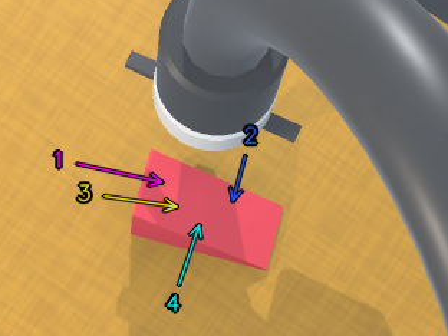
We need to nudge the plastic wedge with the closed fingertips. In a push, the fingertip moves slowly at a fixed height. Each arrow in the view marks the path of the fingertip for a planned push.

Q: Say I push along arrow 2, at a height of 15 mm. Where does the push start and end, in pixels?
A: From (245, 155) to (233, 200)

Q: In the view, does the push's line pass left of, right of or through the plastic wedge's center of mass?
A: Right of it

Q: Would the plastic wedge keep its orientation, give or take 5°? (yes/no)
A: no
